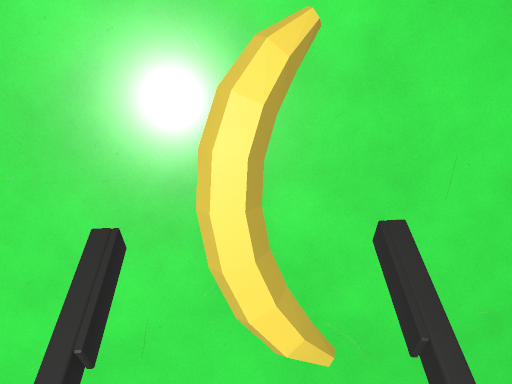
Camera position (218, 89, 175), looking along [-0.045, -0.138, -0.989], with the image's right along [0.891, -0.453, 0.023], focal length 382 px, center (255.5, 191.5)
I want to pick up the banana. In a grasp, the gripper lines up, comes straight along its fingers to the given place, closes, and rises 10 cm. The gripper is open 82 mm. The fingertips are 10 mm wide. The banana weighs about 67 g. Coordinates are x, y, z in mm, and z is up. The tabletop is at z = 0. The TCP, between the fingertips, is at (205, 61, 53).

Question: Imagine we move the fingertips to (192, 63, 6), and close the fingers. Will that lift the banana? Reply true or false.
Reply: true
